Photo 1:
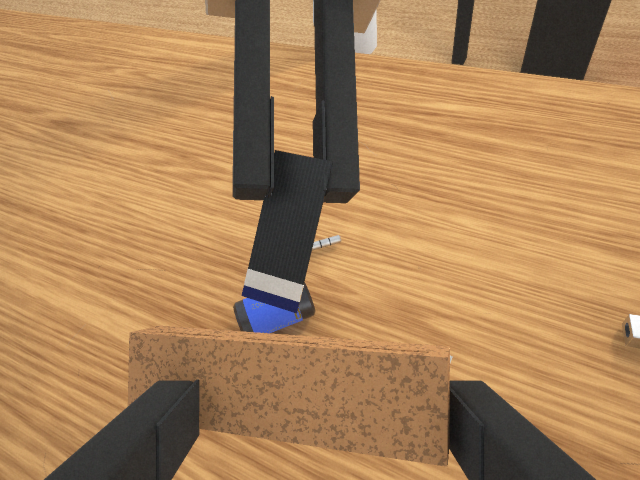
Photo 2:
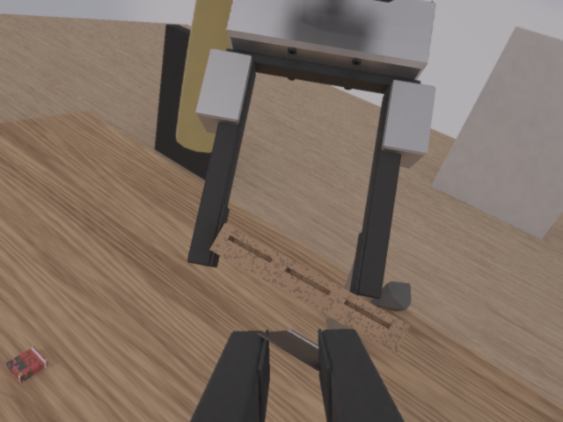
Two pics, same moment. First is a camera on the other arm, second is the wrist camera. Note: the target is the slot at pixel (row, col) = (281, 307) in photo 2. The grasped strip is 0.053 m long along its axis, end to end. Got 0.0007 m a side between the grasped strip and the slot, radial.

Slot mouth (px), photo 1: (280, 340)
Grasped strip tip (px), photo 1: (268, 304)
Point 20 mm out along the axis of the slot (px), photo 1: (281, 271)
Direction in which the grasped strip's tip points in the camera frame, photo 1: [-0.23, 0.97, 0.07]
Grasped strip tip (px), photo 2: (312, 343)
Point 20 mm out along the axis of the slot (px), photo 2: (309, 283)
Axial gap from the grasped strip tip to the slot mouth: 7.5 mm
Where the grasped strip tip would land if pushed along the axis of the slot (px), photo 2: (311, 339)
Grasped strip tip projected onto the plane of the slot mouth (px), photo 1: (268, 326)
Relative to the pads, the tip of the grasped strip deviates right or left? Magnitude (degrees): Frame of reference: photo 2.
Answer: Right, 11 degrees
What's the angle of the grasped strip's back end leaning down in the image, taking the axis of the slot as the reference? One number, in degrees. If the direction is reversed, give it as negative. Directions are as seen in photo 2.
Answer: -8
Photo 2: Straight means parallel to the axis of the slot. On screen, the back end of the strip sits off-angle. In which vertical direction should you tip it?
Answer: Down
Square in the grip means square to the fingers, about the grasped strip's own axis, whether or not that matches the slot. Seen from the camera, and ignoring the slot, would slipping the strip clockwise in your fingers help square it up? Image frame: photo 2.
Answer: No
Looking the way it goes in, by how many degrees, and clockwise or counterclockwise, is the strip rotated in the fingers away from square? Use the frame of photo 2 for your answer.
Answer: It's rotated 30° clockwise away from square.
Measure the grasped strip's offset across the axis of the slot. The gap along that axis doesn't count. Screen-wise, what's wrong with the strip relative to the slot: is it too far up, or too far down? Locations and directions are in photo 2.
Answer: It's too far down on the screen.
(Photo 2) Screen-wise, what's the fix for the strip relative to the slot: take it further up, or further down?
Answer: Take it further up on the screen.
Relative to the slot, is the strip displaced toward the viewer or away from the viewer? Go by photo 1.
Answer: Away from the viewer
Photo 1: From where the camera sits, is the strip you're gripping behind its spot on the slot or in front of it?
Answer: Behind
